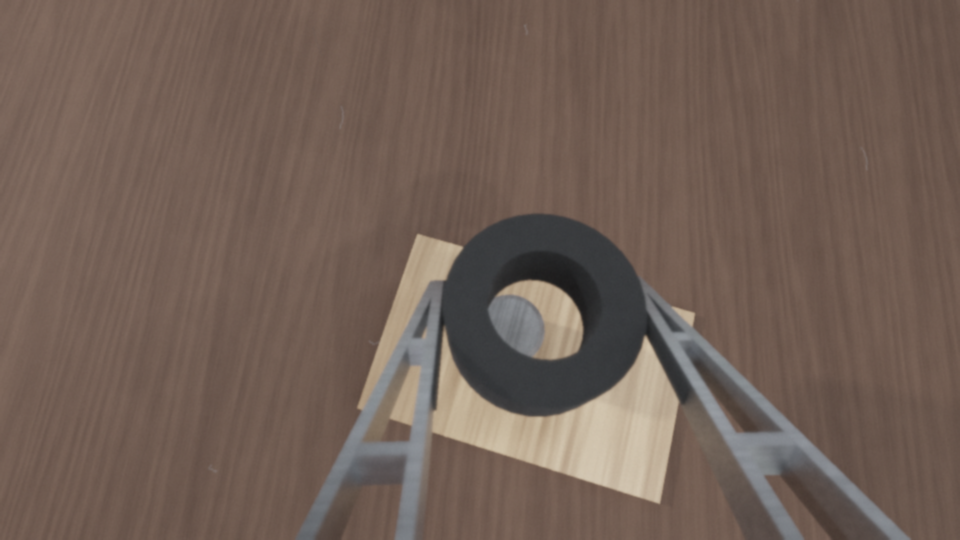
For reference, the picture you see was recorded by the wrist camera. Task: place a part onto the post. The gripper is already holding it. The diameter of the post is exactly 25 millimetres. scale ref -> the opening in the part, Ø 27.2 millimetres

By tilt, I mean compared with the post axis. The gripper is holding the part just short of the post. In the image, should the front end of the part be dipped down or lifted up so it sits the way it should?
up
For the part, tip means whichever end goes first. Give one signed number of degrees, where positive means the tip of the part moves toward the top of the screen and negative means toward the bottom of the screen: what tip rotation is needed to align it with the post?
10
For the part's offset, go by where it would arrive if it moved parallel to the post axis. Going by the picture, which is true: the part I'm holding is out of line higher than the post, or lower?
lower
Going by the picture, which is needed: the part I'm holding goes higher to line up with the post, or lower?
higher
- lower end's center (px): [533, 325]
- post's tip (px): [510, 328]
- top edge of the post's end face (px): [509, 298]
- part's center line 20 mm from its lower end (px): [544, 302]
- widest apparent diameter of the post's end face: 60 px
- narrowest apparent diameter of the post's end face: 59 px
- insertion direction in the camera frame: [0.00, 0.24, 0.97]
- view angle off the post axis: 7°
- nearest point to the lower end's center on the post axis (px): [517, 315]
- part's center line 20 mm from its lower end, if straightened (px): [543, 316]
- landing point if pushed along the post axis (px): [523, 336]
